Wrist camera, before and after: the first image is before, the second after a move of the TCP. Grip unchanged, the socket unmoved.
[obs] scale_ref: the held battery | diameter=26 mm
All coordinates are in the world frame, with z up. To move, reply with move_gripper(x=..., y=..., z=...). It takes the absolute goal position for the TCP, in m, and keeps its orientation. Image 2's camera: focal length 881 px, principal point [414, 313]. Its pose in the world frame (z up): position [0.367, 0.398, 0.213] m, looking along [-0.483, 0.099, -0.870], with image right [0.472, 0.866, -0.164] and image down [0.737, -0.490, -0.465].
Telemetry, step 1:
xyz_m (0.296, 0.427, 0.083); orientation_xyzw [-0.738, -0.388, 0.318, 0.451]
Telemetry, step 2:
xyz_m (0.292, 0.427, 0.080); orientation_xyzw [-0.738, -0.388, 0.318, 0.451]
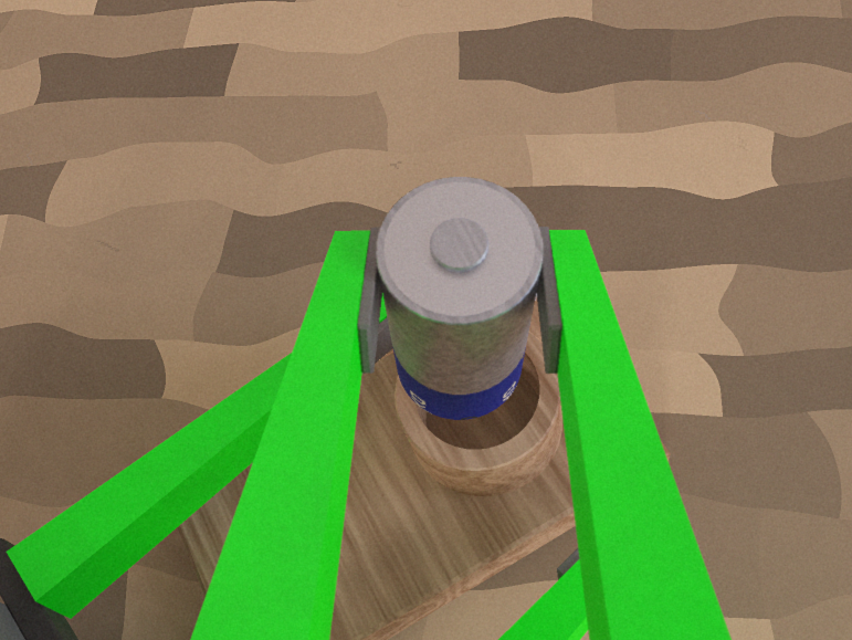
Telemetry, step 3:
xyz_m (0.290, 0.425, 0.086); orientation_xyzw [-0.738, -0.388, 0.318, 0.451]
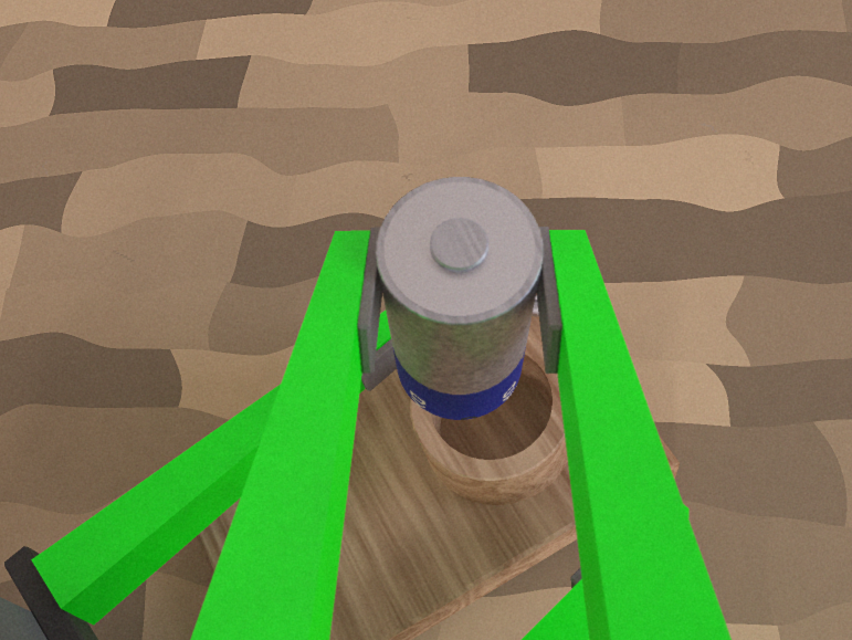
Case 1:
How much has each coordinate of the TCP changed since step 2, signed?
(-0.002, -0.002, 0.006)

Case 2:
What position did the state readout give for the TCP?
(0.290, 0.425, 0.086)
